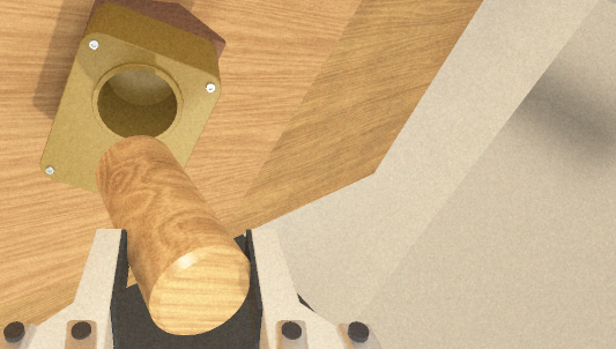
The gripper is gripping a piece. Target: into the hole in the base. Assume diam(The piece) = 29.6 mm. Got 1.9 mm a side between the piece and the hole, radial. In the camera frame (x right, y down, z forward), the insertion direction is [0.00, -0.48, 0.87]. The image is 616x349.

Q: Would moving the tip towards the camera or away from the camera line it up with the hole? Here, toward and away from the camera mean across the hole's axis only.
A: Towards
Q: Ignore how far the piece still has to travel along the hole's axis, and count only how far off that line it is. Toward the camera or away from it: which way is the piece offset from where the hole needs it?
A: Away
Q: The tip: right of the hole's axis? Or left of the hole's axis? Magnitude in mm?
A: 2.4 mm right
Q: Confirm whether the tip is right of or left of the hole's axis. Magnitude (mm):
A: 2.4 mm right
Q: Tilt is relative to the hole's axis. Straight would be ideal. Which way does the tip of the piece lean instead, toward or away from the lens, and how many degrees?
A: Away from the lens, 7.0°
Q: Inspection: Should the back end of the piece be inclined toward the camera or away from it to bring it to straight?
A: The back end should be inclined 7.0° away from the camera.
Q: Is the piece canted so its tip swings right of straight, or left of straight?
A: Left
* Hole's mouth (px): [137, 106]
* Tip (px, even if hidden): [133, 169]
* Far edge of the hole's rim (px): [132, 139]
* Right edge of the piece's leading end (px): [166, 168]
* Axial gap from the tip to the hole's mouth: 35.7 mm
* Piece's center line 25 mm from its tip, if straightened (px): [127, 213]
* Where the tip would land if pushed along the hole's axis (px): [140, 120]
